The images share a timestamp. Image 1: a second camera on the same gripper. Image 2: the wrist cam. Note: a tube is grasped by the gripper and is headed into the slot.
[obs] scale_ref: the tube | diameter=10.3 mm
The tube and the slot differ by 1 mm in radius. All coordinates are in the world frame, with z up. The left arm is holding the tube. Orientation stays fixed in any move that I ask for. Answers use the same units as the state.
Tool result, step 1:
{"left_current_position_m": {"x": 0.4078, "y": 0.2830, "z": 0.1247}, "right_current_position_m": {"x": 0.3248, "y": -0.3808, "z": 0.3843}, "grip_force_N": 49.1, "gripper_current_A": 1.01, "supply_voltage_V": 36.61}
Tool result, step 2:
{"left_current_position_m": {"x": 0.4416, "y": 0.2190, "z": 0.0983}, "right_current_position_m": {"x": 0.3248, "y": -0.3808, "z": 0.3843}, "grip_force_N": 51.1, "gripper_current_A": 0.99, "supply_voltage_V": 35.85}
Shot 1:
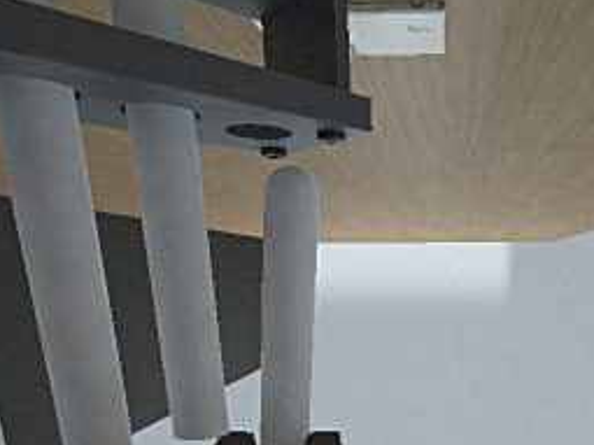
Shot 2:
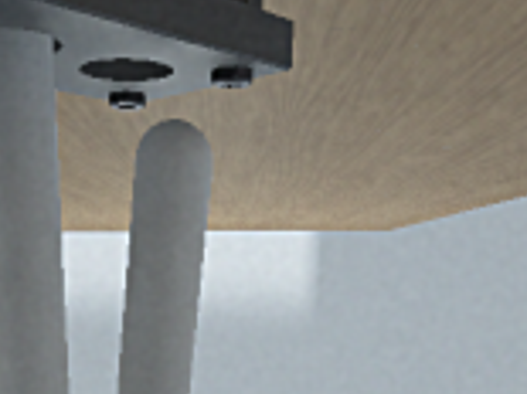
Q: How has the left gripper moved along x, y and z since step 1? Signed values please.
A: {"x": 0.0338, "y": -0.0640, "z": -0.0264}

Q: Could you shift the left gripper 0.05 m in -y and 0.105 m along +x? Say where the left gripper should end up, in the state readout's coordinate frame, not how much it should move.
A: {"x": 0.5466, "y": 0.1690, "z": 0.0983}
